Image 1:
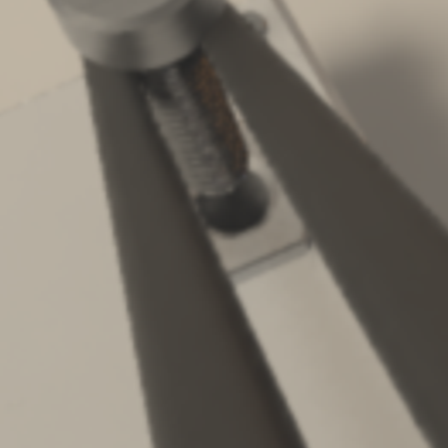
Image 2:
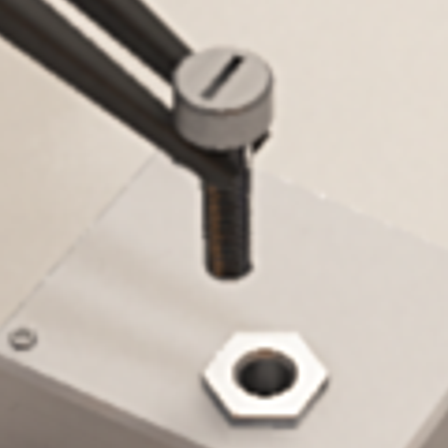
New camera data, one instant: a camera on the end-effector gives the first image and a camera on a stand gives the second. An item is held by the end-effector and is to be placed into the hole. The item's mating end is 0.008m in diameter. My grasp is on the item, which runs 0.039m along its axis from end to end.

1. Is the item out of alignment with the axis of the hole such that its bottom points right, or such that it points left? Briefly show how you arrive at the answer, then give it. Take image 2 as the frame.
Bottom at [229, 265]
30 mm back along its center line: [224, 121]
If it were straight, that would be at [232, 121]
The difference has a component of 8.5 px left
At about 6.7 px/mm, that's 8.5 / 6.7 = 1.3 mm
Its rear end leans asin(1.3 / 30) = 2° that way, so its bottom points right
Answer: Right
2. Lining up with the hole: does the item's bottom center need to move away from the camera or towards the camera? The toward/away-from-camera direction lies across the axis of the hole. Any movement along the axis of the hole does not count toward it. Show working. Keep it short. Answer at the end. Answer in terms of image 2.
Image 2: bottom at [229, 265], hole at [265, 373]
Image 1: bottom at [212, 160], hole at [230, 195]
Let g be the gap along the axis, d the offset away from image 2's camera, and s the offset to the right in image 2
s ≈ -6.0 mm
In image 2 it looks 16.1 mm out along the axis: 0.68 g + 0.73 d = 16.1
In image 1 it looks 3.8 mm out along the axis: 0.5 g - 0.43 d + 0.75 s = 3.8
Solving: g = 19.7 mm, d = 3.7 mm
Answer: Towards
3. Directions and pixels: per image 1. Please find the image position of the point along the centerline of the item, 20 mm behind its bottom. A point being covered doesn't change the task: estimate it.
[169, 62]
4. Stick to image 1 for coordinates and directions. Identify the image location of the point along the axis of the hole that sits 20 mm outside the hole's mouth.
[187, 106]
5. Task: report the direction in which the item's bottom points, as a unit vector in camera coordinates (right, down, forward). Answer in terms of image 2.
[-0.02, 0.83, 0.56]
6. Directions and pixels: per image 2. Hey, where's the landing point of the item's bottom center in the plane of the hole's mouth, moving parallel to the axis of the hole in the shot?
[227, 356]
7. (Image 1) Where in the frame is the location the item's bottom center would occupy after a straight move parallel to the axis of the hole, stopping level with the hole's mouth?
[254, 246]
